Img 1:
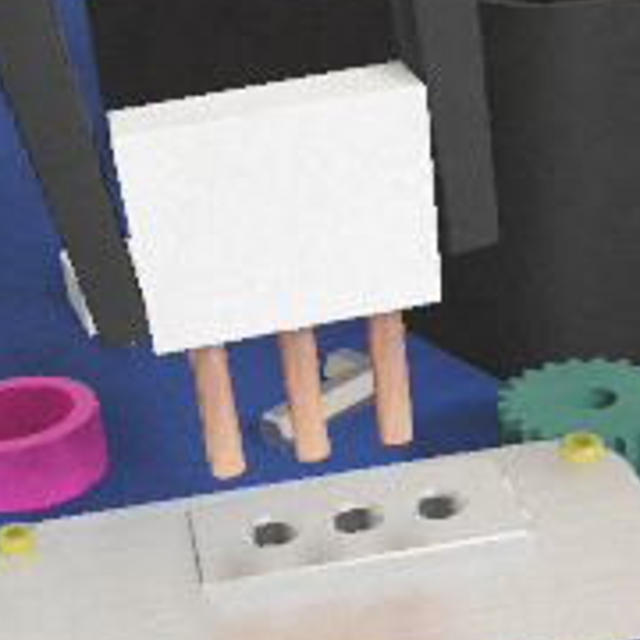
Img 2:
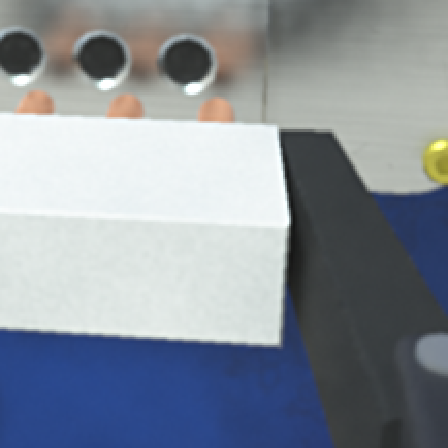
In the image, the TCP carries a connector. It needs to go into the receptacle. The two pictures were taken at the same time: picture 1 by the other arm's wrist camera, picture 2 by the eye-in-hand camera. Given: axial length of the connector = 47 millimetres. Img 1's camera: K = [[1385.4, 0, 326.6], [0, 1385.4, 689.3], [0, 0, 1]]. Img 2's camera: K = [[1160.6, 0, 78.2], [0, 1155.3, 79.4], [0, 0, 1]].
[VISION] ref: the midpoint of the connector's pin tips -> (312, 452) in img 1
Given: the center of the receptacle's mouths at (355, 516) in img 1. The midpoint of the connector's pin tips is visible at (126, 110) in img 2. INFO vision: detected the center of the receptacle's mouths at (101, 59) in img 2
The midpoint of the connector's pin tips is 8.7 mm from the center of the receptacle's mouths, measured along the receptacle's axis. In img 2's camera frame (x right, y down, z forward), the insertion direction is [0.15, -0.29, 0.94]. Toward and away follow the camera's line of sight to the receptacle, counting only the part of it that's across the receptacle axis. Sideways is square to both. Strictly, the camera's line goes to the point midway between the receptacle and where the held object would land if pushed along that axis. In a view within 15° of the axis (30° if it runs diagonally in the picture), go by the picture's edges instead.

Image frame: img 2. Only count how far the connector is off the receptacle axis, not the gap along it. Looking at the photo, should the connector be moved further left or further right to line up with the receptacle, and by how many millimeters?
Further left, 5.9 mm

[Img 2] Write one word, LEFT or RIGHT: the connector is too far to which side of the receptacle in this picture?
RIGHT

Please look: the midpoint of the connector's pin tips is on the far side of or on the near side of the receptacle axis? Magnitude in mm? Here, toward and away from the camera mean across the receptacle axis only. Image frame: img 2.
Far side, 2.5 mm

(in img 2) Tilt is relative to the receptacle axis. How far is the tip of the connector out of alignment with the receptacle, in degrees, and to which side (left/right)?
2 degrees, left

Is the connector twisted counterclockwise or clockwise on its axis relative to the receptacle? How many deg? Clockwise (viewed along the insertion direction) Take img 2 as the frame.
0°
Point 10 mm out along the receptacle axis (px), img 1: (350, 453)
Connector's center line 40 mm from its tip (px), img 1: (270, 160)
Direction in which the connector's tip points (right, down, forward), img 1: [0.12, 0.79, 0.60]
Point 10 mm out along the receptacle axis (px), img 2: (91, 80)
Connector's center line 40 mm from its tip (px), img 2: (96, 241)
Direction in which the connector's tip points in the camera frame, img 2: [0.11, -0.31, 0.94]
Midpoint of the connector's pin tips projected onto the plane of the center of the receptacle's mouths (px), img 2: (133, 91)
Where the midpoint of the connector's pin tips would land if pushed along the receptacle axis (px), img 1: (317, 506)
